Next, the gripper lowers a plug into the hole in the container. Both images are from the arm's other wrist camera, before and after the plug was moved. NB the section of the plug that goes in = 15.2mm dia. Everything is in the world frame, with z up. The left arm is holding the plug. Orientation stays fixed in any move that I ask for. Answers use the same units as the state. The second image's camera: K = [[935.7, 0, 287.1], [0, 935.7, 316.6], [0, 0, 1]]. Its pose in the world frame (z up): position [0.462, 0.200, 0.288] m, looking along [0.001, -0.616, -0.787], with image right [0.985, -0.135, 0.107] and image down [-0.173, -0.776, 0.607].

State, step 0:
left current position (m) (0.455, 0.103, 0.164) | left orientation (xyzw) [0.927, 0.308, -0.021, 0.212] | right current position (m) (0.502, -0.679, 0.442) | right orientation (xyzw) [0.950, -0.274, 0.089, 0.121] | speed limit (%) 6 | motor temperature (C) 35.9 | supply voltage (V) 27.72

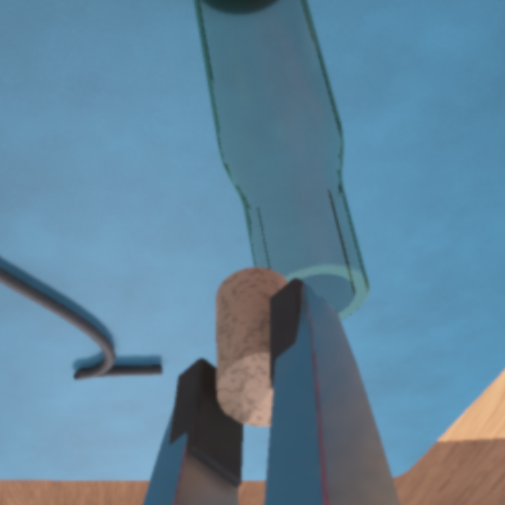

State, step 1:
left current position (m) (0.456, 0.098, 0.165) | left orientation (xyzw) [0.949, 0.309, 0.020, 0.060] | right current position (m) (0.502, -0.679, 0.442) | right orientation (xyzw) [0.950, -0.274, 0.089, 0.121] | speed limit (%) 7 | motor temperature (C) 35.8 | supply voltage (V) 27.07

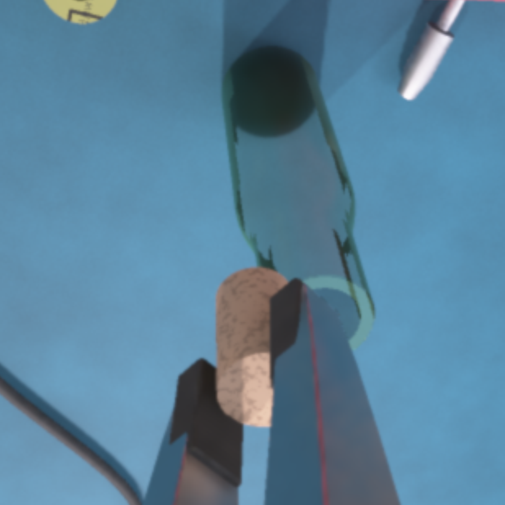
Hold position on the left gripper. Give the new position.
(0.456, 0.098, 0.165)

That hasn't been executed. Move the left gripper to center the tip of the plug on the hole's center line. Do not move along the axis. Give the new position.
(0.468, 0.085, 0.165)

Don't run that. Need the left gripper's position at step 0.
(0.455, 0.103, 0.164)
